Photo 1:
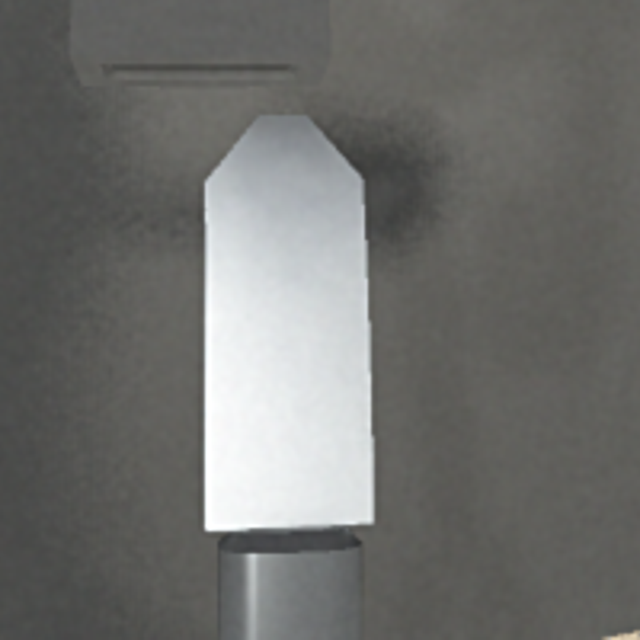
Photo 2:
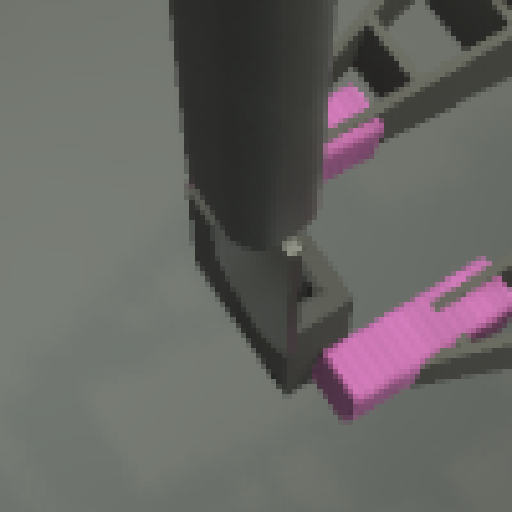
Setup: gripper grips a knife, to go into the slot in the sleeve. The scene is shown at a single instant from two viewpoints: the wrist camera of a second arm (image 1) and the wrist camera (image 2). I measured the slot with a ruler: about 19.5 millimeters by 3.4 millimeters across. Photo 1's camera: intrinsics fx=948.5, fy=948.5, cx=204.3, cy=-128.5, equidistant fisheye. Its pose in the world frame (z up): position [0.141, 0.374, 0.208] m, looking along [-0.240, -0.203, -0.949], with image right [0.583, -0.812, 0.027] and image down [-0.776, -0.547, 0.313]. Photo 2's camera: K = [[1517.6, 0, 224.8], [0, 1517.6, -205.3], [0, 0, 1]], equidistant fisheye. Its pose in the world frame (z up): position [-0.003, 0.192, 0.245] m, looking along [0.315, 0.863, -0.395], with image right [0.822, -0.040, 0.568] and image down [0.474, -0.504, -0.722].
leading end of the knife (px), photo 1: (282, 115)
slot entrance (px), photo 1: (200, 72)
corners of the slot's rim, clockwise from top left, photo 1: (110, 67), (291, 67), (288, 76), (112, 76)
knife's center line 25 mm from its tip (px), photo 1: (287, 330)
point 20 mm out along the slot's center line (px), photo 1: (200, 255)
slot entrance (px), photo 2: (269, 243)
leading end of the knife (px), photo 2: (255, 319)
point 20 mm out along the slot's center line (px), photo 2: (270, 191)
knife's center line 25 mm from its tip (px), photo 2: (254, 259)
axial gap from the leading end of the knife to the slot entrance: 2.7 mm
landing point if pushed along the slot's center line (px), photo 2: (255, 325)
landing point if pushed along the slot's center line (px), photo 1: (281, 93)
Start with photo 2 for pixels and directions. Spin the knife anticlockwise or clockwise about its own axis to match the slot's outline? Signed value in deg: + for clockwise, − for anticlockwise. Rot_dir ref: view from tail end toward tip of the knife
0
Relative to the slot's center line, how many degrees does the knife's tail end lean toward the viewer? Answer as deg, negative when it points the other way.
0
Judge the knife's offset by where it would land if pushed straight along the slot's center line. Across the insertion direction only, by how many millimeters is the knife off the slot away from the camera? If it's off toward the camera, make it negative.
-12.5 mm
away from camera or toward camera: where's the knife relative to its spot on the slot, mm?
toward camera, 12.5 mm
